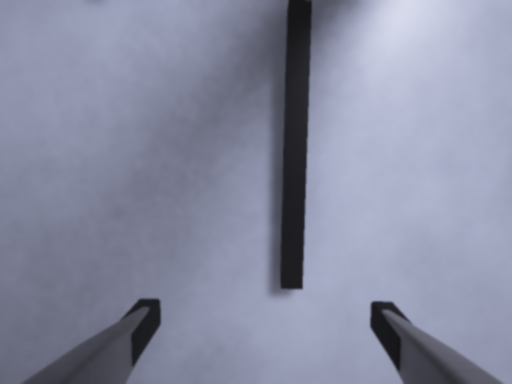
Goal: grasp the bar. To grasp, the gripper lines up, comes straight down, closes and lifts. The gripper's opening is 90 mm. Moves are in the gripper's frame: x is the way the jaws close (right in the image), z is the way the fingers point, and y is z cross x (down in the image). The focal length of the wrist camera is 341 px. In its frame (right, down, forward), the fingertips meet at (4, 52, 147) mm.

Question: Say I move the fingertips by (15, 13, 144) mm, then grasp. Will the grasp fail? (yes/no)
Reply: no
